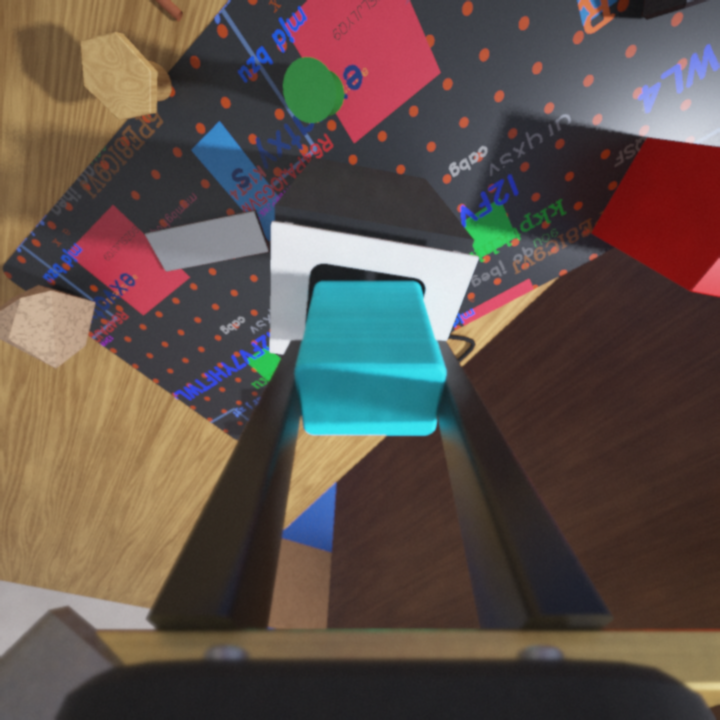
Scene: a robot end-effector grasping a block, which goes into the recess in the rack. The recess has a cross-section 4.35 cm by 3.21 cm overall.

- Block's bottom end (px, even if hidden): (367, 312)
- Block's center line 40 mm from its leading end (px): (369, 382)
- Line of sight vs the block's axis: 31 degrees
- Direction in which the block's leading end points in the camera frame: [0.00, -0.60, 0.80]
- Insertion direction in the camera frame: [0.00, -0.60, 0.80]
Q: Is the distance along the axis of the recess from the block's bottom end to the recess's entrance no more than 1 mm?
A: Yes
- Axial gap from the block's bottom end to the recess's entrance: 0.3 mm
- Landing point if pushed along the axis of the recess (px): (367, 312)
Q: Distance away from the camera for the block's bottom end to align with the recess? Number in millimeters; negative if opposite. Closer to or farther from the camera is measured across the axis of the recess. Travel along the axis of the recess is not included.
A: -1.6
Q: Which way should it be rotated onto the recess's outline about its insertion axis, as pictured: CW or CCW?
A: CW
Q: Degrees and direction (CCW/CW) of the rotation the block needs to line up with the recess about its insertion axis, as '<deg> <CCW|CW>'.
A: 10 CW
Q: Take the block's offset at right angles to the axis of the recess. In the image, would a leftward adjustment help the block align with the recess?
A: Yes
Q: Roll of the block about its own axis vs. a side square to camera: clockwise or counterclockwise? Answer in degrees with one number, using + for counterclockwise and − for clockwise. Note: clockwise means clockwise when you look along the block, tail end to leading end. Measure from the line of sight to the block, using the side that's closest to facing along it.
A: -2
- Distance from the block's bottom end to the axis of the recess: 2.1 mm
